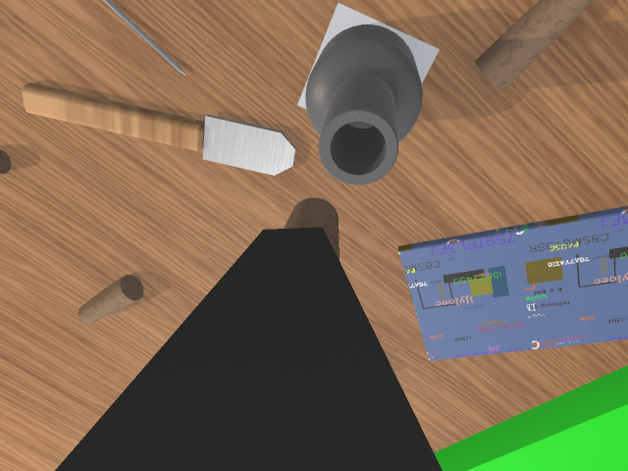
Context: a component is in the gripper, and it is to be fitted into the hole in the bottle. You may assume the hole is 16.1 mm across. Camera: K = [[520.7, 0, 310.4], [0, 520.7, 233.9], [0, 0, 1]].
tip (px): (314, 219)
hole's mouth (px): (358, 148)
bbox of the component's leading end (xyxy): [291, 197, 338, 239]
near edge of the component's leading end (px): (318, 197)
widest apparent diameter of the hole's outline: 56 px
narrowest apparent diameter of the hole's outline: 53 px
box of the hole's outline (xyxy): [330, 121, 386, 174]
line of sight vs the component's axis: 28°
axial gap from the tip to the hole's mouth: 2.30 cm
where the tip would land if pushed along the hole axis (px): (323, 183)
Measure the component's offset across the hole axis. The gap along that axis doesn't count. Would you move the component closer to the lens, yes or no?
Yes
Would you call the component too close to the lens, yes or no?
No
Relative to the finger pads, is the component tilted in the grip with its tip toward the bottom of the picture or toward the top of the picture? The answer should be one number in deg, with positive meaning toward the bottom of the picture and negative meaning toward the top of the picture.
1
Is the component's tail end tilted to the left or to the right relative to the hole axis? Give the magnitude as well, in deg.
0°
